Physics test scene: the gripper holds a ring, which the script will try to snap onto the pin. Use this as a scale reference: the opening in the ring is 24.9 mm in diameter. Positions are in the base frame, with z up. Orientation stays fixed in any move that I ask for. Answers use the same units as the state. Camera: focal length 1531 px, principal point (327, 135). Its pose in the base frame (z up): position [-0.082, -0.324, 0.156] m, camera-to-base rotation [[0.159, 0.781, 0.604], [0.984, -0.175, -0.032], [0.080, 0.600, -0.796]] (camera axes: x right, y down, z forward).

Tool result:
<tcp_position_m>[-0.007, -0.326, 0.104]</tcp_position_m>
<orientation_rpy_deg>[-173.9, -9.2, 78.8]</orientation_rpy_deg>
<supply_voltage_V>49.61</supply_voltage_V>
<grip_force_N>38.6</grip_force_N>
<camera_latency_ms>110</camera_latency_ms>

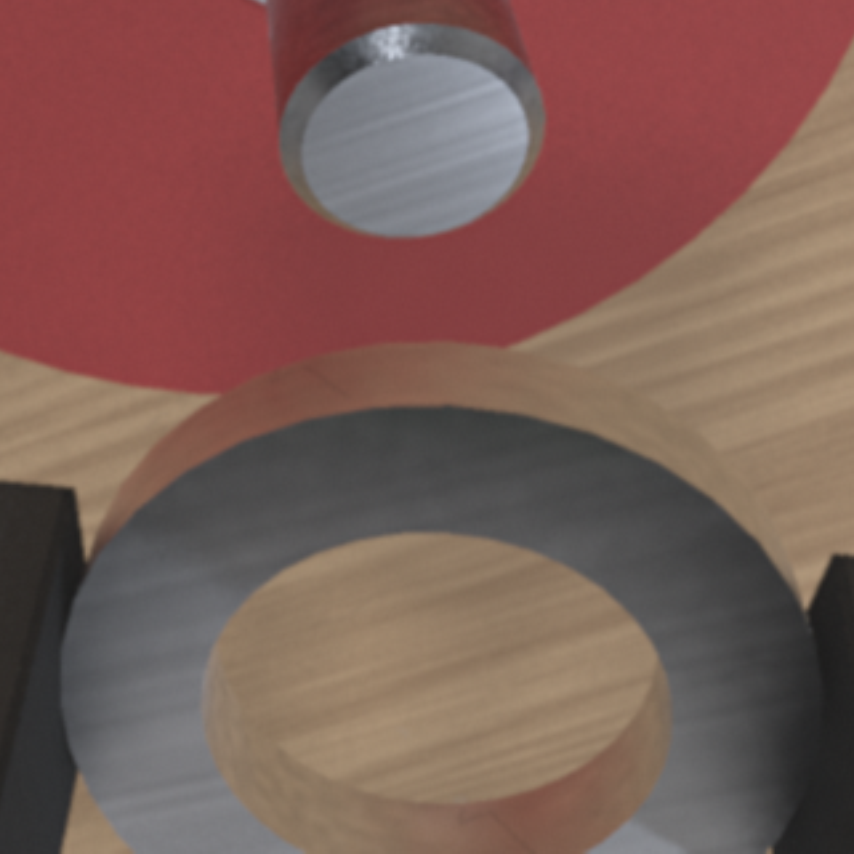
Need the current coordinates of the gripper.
[-0.007, -0.326, 0.104]
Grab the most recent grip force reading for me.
38.6 N
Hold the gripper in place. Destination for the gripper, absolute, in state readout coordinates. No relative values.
[-0.007, -0.326, 0.104]
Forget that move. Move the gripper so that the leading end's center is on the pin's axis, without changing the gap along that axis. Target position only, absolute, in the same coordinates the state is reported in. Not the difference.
[-0.008, -0.321, 0.104]
